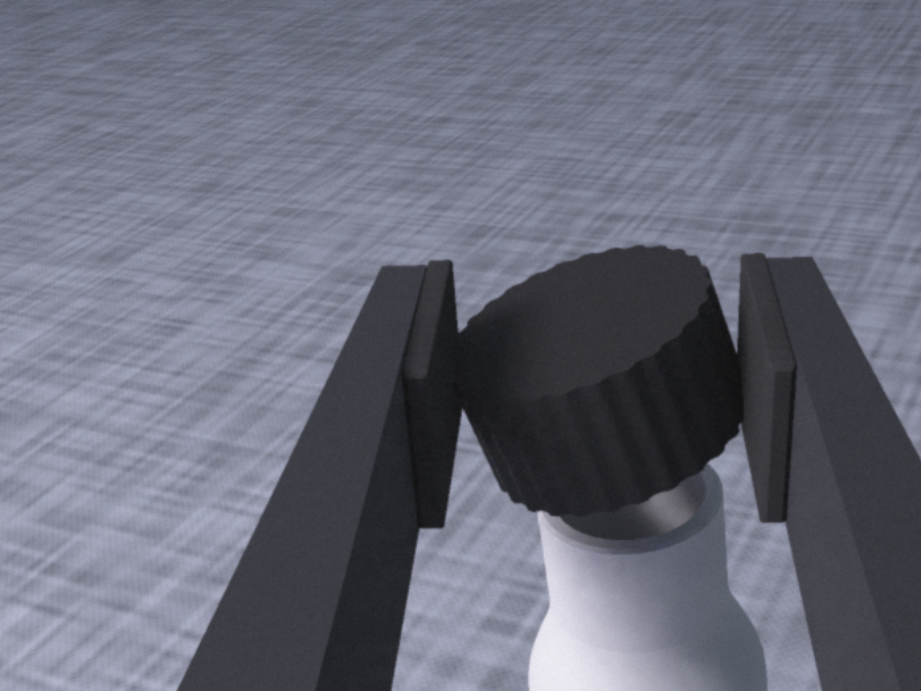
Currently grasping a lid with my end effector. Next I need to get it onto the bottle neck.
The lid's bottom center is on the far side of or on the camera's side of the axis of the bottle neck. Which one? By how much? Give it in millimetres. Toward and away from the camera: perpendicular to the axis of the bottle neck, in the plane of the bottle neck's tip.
Camera's side, 5 mm

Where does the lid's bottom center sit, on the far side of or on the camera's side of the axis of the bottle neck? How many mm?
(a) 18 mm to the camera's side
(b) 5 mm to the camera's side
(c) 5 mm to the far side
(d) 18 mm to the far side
b

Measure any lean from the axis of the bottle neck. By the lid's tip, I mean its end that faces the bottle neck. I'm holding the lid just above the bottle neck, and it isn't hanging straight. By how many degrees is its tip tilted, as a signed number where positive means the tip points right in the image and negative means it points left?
14°

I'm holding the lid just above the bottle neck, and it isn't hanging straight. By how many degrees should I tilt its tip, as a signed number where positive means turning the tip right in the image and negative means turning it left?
-14°

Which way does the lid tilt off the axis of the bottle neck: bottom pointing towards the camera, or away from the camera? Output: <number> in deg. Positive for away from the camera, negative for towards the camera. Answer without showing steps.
0

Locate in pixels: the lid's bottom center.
(620,428)

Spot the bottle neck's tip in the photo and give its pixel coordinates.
(629,492)

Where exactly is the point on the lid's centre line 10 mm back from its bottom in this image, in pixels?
(586,342)

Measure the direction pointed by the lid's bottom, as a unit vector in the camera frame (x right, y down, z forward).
[0.33, 0.82, 0.46]

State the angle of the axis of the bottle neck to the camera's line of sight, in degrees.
54 degrees

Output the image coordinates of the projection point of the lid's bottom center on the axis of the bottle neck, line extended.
(619,398)

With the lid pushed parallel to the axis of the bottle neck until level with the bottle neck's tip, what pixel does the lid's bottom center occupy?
(629,523)

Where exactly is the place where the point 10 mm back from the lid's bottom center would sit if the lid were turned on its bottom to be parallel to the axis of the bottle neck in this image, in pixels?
(611,337)
